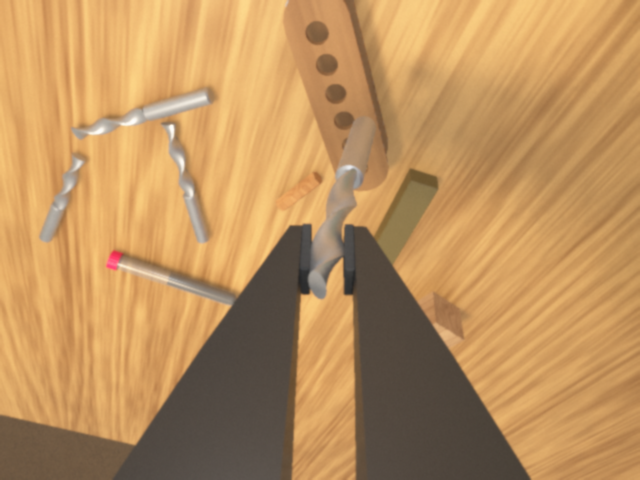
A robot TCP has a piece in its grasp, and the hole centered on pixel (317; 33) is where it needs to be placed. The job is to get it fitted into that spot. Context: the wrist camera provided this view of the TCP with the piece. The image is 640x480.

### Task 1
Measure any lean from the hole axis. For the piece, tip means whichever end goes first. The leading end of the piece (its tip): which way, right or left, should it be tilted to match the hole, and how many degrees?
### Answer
Left, 6°
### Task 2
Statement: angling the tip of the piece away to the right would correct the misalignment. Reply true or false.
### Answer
false
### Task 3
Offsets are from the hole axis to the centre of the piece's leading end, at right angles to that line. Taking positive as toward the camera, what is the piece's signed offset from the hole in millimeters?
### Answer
-14.0 mm
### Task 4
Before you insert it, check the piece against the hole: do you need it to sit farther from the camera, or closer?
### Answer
Closer
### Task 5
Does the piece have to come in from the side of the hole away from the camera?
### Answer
Yes
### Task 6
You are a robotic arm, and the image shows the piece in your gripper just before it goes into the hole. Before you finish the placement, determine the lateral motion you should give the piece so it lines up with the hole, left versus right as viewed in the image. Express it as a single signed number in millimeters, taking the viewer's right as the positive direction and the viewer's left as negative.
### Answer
-24.4 mm
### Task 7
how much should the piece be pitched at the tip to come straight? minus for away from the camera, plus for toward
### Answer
+5°
